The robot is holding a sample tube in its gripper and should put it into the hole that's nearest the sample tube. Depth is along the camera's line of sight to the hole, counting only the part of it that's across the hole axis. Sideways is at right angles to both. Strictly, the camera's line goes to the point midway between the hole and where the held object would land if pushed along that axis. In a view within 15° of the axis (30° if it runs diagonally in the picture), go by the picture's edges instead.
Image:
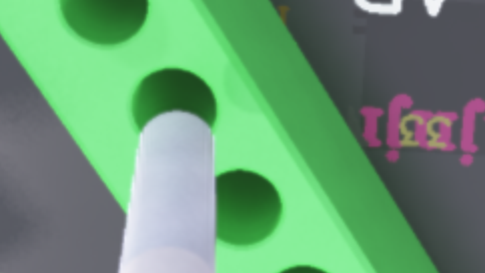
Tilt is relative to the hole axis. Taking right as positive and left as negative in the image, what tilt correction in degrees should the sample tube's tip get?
7°
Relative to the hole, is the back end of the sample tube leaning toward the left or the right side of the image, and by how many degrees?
Toward the right side, 7 degrees
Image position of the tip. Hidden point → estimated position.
(177, 144)
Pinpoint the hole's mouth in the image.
(173, 109)
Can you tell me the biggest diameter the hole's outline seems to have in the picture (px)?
87 px
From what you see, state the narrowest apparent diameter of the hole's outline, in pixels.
80 px
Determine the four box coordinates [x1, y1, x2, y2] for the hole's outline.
[130, 68, 216, 149]
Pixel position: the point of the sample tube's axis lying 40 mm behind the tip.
(169, 261)
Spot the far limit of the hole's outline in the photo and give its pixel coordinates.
(156, 145)
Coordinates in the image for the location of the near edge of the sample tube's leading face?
(191, 115)
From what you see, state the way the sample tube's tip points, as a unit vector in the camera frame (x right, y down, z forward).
[-0.20, -0.33, 0.92]
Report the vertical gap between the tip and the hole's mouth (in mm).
12.4 mm
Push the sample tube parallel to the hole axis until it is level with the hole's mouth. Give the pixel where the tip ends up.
(189, 118)
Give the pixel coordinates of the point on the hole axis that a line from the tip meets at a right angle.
(160, 135)
